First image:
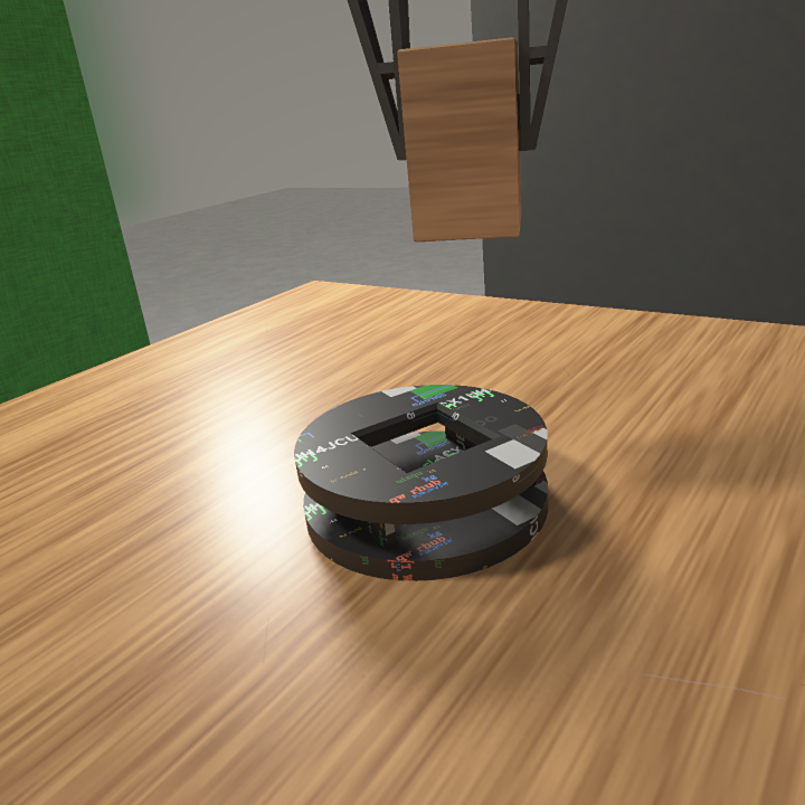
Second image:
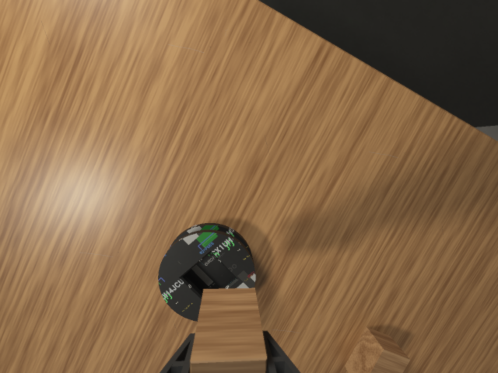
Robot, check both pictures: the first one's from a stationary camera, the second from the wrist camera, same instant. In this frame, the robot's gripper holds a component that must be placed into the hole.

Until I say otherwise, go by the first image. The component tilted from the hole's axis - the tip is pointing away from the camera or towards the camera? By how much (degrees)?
1 degree away
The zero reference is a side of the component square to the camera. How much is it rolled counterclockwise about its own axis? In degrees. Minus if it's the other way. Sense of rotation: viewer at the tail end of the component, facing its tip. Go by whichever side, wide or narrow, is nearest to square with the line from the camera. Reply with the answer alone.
-6
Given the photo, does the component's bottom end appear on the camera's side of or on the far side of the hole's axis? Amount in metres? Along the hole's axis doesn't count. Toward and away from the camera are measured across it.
0.011 m to the far side
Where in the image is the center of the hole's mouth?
(423, 434)
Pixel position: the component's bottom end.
(470, 228)
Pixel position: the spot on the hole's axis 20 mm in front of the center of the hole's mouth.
(418, 378)
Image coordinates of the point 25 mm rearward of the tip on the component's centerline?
(465, 141)
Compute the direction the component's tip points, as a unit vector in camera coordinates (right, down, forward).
[0.09, 0.90, 0.42]
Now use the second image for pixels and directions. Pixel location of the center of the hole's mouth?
(209, 278)
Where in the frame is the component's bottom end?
(229, 311)
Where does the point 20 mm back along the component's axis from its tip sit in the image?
(229, 336)
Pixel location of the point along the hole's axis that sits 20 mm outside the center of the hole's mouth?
(206, 292)
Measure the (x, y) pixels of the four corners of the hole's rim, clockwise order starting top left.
(181, 277), (210, 253), (236, 279), (207, 303)
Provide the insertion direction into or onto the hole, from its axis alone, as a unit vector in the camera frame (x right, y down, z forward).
[-0.07, -0.15, 0.99]
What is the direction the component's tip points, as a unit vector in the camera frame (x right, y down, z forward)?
[-0.07, -0.16, 0.98]
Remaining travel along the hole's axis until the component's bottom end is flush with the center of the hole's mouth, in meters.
0.063 m
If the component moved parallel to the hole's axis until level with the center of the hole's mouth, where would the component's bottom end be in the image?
(230, 263)
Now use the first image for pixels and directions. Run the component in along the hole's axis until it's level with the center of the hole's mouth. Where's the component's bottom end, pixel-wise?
(480, 415)
